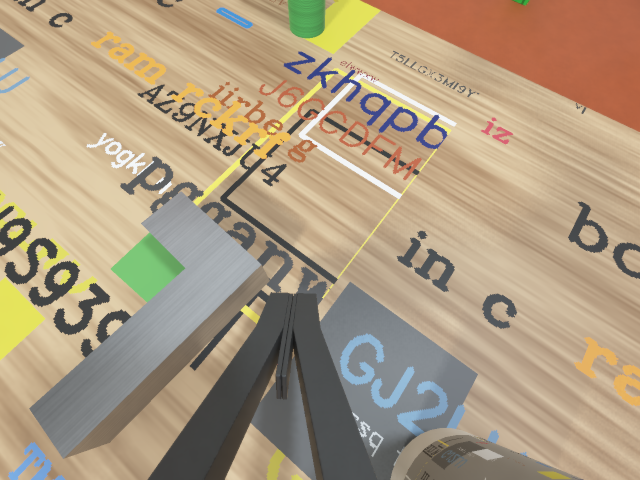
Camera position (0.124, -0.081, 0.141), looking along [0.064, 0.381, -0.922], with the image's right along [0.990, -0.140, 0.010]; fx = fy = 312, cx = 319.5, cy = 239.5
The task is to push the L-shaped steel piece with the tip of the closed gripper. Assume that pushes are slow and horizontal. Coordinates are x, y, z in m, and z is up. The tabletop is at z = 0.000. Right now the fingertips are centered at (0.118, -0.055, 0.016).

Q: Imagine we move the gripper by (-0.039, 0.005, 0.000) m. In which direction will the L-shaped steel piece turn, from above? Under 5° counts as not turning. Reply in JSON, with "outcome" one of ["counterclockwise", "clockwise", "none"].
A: {"outcome": "counterclockwise"}
